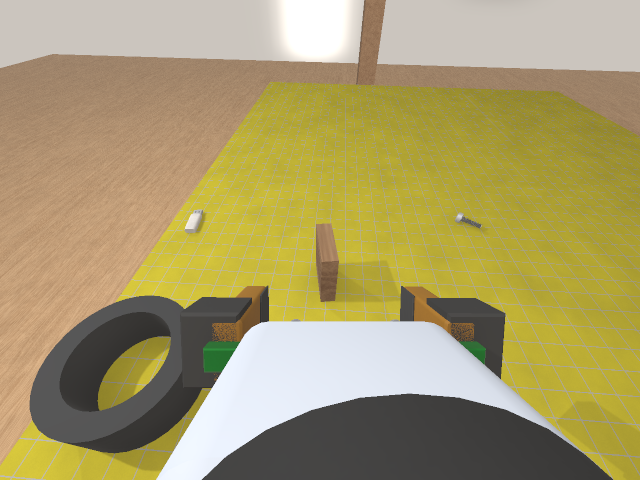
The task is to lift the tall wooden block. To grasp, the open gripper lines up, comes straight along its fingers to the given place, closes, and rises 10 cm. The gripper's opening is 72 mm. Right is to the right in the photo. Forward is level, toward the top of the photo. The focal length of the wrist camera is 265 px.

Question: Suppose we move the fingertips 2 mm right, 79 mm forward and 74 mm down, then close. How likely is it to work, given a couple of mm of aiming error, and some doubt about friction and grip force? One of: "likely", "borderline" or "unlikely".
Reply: borderline

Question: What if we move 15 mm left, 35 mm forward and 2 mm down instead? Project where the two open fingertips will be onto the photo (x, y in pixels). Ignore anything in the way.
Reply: [253, 260] and [365, 260]

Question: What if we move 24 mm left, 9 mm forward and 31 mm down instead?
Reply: [239, 319] and [349, 319]

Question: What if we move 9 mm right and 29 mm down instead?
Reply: [289, 331] and [404, 332]

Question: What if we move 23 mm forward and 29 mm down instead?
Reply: [278, 299] and [383, 299]

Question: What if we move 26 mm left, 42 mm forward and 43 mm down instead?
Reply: [249, 287] and [343, 287]

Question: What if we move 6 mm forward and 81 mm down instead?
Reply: [282, 355] and [374, 355]

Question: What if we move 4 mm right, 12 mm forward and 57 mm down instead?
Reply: [286, 333] and [384, 333]

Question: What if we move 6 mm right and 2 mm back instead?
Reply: [280, 309] and [412, 309]
